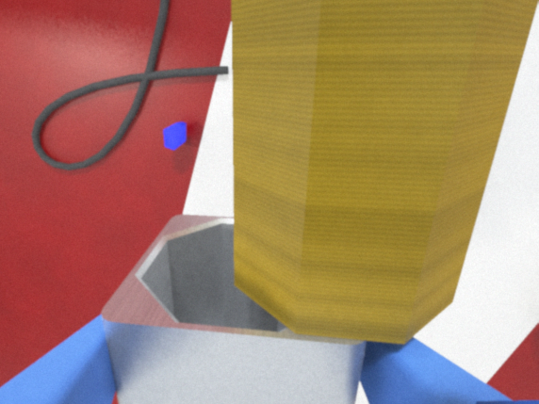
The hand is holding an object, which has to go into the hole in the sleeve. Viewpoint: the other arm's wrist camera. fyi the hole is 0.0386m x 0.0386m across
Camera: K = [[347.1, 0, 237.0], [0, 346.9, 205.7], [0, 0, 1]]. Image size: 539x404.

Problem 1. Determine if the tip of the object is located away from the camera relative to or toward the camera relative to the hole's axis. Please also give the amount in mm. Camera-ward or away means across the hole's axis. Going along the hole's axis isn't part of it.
Toward, 1.1 mm

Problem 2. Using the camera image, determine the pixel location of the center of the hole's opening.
(242, 259)

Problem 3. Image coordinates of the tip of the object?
(334, 269)

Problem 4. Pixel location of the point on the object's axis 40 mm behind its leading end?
(360, 49)

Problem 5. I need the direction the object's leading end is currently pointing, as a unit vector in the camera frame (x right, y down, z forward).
[0.00, 0.92, 0.38]

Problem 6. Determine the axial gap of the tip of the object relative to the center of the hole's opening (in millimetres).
0.1 mm

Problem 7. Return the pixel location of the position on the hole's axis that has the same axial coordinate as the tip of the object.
(242, 259)

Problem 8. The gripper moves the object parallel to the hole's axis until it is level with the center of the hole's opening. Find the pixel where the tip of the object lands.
(334, 270)

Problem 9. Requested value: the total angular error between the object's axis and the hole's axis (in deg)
0 deg
